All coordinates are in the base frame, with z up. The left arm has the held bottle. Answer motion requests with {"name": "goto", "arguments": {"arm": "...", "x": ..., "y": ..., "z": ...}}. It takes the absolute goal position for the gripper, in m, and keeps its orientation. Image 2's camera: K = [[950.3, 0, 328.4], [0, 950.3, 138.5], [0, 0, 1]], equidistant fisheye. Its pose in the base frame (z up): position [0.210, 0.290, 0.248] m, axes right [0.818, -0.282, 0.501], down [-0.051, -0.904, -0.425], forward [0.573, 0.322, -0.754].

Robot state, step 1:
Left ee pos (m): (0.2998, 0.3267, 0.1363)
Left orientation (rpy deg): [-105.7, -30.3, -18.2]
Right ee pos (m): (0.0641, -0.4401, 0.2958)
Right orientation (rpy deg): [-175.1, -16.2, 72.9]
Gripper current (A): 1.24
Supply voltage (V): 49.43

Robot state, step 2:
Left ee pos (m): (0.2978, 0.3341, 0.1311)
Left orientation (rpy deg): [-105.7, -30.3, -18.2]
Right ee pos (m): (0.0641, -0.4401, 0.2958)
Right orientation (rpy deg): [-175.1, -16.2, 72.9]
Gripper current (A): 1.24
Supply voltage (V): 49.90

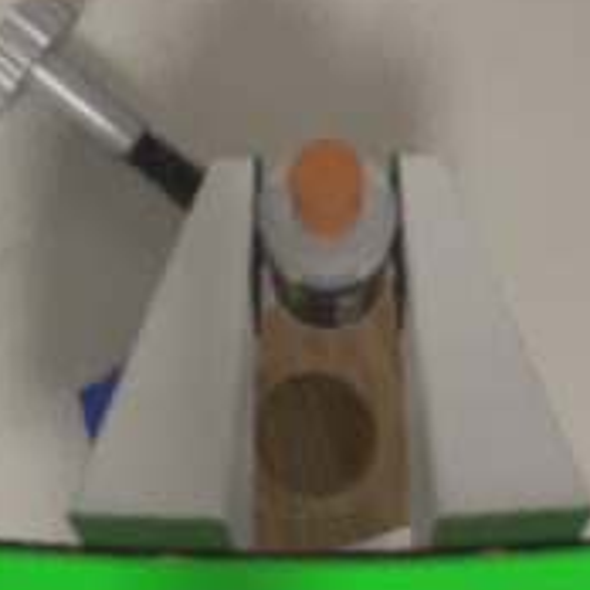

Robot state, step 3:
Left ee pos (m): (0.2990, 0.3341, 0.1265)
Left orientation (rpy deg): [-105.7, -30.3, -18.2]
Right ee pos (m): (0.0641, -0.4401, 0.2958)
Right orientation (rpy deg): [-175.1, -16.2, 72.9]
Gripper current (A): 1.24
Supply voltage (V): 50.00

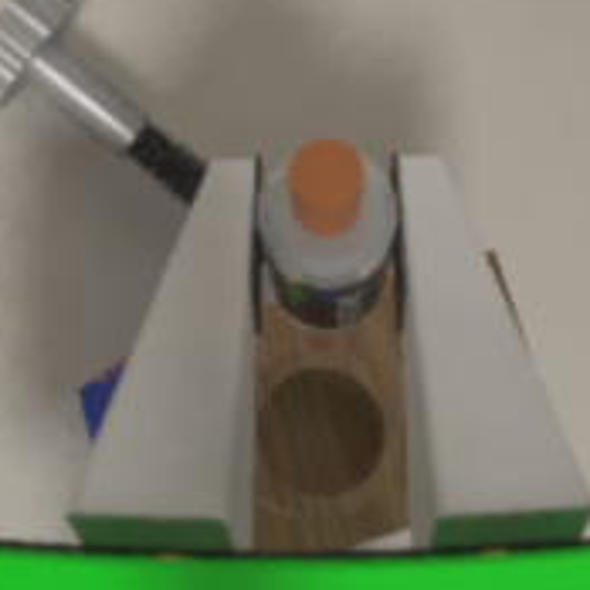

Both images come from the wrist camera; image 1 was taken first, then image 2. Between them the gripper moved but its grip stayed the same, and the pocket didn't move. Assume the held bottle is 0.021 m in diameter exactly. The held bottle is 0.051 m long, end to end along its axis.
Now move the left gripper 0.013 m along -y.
{"name": "goto", "arguments": {"arm": "left", "x": 0.2990, "y": 0.3211, "z": 0.1265}}
